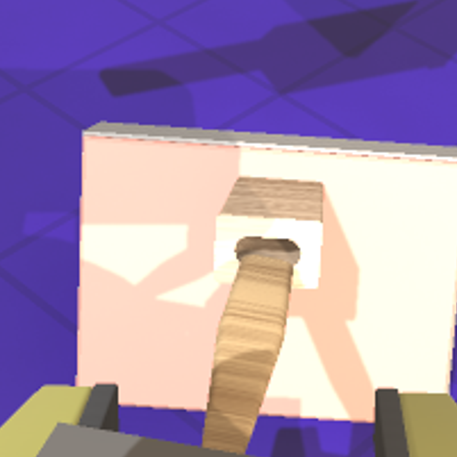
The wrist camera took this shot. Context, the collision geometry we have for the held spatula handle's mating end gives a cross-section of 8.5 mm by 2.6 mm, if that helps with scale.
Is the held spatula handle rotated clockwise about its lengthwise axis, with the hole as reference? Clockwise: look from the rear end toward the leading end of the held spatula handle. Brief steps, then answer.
Across its leading end, its midline runs from (252, 258) to (283, 264)
Matched to the hole, that would run from (252, 260) to (283, 262)
So it's rolled about 6° clockwise
Answer: yes
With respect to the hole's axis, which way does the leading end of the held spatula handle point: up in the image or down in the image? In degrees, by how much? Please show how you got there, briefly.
Leading end at (268, 261)
50 mm back along its center line: (248, 344)
If it were straight, that would be at (248, 344)
The difference has a component of 0.0 px up in the image
At about 7.88 px/mm, that's 0.0 / 7.88 = 0.0 mm
Its rear end leans asin(0.0 / 50) = 0° that way
Answer: 0 degrees
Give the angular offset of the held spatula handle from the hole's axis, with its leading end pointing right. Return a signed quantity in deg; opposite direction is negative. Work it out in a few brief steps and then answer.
Leading end at (268, 261)
50 mm back along its center line: (248, 344)
If it were straight, that would be at (248, 344)
The difference has a component of 0.0 px right
At about 8.17 px/mm, that's 0.0 / 8.17 = 0.0 mm
Its rear end leans asin(0.0 / 50) = 0° that way
Answer: 0
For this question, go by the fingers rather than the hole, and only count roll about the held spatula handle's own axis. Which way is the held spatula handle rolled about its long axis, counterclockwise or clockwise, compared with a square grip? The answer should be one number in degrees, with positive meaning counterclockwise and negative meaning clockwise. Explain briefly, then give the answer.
Across its leading end, its midline runs from (252, 258) to (283, 264)
Square in the fingers, that would run from (252, 261) to (283, 262)
So it's rolled about 9° clockwise
Answer: -9
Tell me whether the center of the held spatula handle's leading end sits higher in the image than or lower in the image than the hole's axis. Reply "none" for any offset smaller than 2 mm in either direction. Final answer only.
none
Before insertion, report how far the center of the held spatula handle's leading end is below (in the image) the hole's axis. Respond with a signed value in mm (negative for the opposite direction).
1.4
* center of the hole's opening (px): (267, 252)
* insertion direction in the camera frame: [0.01, -0.24, 0.97]
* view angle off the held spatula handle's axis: 12 degrees
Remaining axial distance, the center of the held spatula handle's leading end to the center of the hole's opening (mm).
Unclear from nearly end-on: about 0 to 7 mm. A look from the side would help.
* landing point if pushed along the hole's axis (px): (268, 260)
